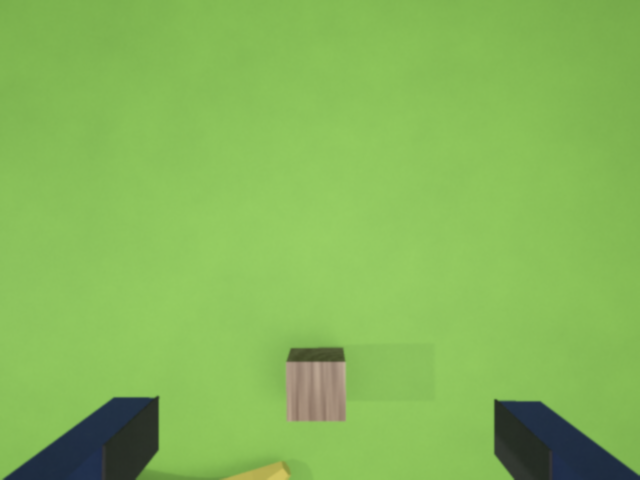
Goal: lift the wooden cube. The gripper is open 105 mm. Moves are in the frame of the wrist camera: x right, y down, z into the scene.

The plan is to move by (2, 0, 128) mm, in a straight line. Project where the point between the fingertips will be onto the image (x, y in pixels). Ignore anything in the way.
(326, 337)

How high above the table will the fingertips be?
9 mm

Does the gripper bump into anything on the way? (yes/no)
no

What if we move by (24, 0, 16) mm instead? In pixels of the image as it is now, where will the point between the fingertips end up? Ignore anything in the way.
(392, 404)

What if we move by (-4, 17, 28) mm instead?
(314, 438)
